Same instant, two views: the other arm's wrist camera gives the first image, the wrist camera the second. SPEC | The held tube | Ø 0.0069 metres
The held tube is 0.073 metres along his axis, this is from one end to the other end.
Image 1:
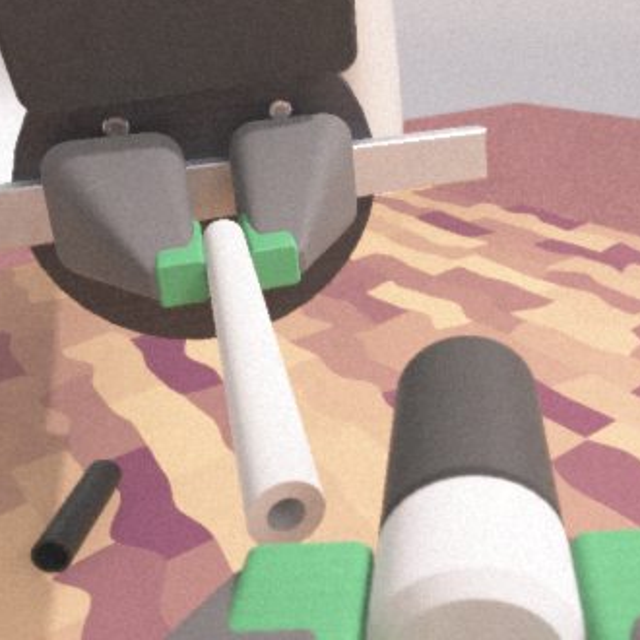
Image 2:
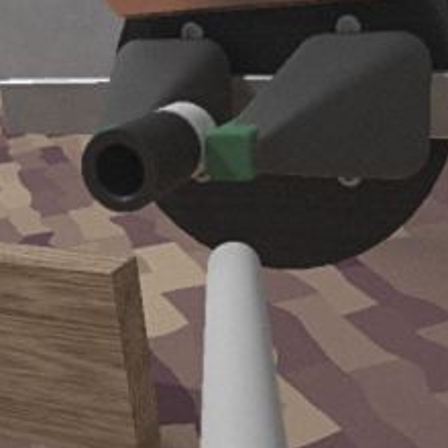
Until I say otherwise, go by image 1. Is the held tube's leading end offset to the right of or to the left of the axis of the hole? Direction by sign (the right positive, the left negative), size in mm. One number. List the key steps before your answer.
Tip at (286, 514), hole at (466, 398)
Gap along the axis ≈ 1.4 mm
Pushed straight in, it lands at (283, 526)
Its miss has a component of 162.1 px to the left
Scale that way ≈ 11.92 px/mm
Offset = 162.1 / 11.92 = 13.6 mm
Final answer: -13.6
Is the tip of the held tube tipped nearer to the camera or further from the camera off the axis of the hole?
nearer
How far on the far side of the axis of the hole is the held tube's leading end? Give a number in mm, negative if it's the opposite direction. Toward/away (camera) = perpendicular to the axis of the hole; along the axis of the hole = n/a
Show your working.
Image 1: tip at (286, 514), hole at (466, 398)
Image 2: tip at (233, 267), hole at (118, 171)
Let g be the gap along the axis, d the offset away from image 1's camera, and s the offset to the right in image 1
s ≈ -13.6 mm
In image 1 it looks -9.2 mm out along the axis: 0.56 g - 0.81 d - 0.16 s = -9.2
In image 2 it looks 17.7 mm across the axis (down is positive): 0.97 d - 0.23 s = 17.7
Solving: g = 1.4 mm, d = 15.0 mm
Final answer: 15.0
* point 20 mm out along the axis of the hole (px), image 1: (462, 290)
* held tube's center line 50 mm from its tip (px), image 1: (234, 289)
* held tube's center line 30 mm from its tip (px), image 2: (240, 378)
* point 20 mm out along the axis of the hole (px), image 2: (35, 213)
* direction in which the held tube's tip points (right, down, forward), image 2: [-0.01, -0.29, 0.96]
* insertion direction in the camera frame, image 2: [0.34, -0.29, 0.89]
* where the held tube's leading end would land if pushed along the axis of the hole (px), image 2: (237, 263)
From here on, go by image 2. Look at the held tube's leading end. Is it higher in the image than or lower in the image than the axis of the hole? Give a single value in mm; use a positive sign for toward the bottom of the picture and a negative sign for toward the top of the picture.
11.0
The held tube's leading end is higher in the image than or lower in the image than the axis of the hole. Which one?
lower
